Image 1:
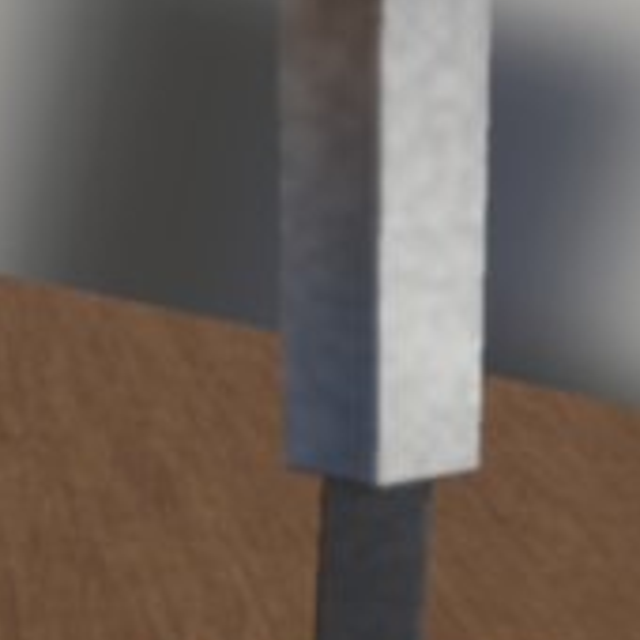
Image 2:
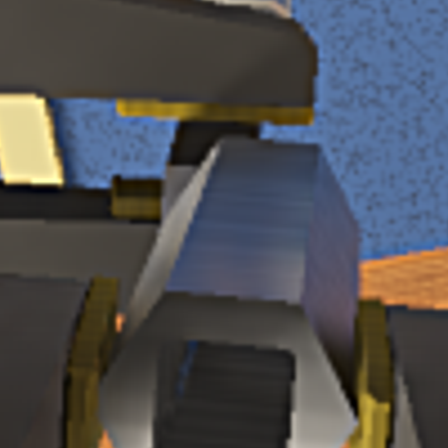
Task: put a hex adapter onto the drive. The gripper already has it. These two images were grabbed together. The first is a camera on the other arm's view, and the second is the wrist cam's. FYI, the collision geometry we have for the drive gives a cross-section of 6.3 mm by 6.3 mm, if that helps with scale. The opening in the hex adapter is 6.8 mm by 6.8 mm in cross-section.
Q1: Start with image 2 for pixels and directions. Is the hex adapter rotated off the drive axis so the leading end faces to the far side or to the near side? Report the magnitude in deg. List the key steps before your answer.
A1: If it were straight, the hex adapter would be seen about 15° from end-on
It's seen about 13° from end-on
Its tail end leans 15 - 13 = 2° to the near side, so its leading end points to the far side
Final answer: Far side, 2°
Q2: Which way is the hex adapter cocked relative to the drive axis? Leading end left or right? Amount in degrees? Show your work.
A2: Leading end at (265, 221)
30 mm back along its center line: (237, 344)
If it were straight, that would be at (254, 369)
The difference has a component of 20.0 px left
At about 18.4 px/mm, that's 20.0 / 18.4 = 1.1 mm
Its tail end leans asin(1.1 / 30) = 2° that way, so its leading end points right
Final answer: Right, 2°
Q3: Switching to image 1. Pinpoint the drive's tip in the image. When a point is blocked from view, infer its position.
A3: (377, 480)
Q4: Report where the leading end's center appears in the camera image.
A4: (380, 452)
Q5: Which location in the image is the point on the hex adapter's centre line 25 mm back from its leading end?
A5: (384, 33)
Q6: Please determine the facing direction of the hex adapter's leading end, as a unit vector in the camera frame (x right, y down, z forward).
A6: [-0.01, 0.96, 0.28]
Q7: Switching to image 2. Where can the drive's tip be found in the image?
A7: (207, 213)
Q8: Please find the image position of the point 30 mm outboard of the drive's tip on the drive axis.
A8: (182, 358)
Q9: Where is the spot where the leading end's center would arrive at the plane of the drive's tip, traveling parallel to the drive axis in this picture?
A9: (265, 219)
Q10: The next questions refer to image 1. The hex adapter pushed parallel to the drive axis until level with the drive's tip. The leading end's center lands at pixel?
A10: (380, 459)
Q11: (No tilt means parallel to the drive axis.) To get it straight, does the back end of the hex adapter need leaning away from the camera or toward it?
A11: Away from the camera
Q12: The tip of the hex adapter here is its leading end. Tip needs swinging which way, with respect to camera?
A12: Toward the camera.
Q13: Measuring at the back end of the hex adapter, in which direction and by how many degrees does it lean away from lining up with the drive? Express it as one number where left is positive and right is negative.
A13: +2°
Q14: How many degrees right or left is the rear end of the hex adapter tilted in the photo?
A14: 2° left.
